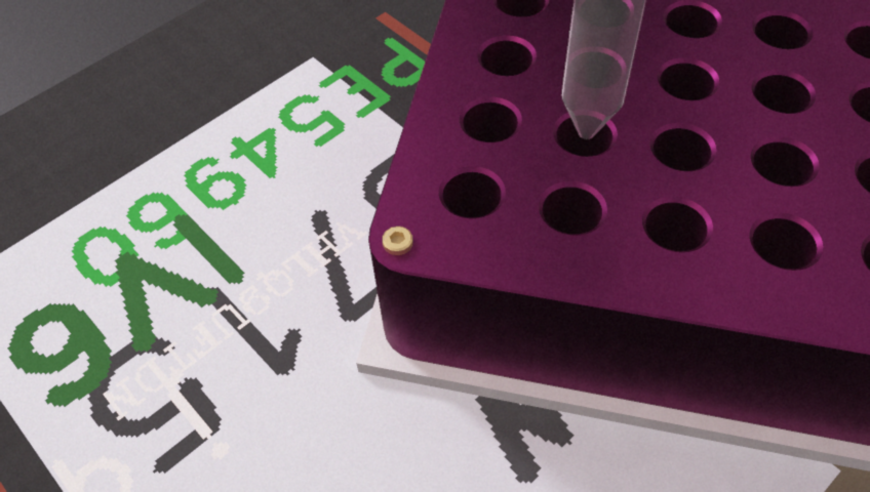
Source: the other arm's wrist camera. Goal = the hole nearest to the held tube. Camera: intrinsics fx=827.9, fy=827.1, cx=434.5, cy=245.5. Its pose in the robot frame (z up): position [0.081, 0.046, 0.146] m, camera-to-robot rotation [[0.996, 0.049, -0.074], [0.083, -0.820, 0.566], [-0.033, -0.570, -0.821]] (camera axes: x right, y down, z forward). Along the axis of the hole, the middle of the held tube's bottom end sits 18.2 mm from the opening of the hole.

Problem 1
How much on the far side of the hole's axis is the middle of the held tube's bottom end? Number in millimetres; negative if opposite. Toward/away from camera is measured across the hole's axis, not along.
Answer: 0
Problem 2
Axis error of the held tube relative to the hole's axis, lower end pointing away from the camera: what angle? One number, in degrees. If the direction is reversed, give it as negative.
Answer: 0
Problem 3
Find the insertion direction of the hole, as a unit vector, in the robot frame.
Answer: [0.00, 0.00, -1.00]
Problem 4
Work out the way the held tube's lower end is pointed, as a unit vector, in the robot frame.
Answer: [0.00, 0.00, -1.00]
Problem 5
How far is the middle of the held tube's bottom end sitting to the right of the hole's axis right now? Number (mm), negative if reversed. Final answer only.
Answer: 0
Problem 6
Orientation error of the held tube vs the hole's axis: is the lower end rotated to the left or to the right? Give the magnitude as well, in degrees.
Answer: 0°
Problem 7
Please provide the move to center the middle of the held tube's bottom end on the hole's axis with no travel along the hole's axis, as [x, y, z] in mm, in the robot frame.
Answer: [-0.2, -0.1, 0.0]
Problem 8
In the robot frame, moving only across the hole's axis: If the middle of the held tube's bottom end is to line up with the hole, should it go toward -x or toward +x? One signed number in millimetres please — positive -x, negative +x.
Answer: 0
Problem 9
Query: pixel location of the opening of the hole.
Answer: (572, 207)
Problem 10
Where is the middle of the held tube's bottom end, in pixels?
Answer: (586, 133)
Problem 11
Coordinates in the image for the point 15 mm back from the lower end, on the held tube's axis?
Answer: (599, 58)
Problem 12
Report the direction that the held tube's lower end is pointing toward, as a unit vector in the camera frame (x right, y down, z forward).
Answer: [0.03, 0.57, 0.82]
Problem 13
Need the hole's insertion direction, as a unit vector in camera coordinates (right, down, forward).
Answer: [0.03, 0.57, 0.82]
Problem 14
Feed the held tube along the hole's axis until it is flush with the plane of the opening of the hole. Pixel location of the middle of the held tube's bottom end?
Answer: (573, 207)
